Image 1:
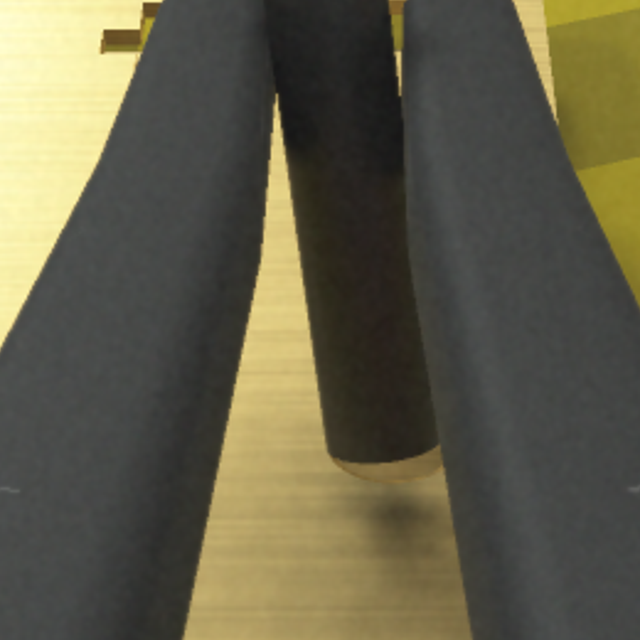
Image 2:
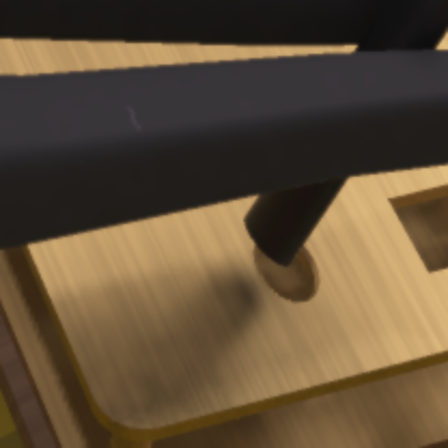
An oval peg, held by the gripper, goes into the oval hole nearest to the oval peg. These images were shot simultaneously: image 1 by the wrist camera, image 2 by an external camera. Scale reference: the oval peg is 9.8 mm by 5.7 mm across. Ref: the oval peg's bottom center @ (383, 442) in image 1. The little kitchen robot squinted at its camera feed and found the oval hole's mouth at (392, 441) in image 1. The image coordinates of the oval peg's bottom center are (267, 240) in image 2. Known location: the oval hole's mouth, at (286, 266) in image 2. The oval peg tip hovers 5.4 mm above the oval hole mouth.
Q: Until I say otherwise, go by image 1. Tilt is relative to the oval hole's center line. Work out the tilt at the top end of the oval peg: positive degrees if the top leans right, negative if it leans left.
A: -8°
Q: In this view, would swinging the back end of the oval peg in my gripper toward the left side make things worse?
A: Yes
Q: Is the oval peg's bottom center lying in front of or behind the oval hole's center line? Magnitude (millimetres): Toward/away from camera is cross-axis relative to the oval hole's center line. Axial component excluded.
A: In front, 2.9 mm
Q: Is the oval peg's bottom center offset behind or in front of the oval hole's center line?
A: In front
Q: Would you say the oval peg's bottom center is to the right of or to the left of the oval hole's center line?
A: Left
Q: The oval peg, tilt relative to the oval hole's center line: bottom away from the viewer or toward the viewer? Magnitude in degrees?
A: Toward, 29°
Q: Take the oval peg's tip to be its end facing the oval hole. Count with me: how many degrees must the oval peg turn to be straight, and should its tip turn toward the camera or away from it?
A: 29 degrees, away from the camera.
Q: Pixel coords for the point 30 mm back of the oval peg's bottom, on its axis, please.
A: (340, 109)
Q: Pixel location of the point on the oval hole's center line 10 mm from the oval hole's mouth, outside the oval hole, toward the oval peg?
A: (393, 382)
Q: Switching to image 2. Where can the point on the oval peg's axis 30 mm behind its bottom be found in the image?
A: (390, 56)
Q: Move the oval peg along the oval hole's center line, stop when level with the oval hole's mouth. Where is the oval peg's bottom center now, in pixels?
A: (262, 266)
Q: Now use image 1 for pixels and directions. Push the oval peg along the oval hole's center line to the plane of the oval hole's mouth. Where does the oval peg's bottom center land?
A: (383, 473)
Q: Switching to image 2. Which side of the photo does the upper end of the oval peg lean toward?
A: The right.
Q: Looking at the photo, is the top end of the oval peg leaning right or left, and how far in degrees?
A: Right, 20°
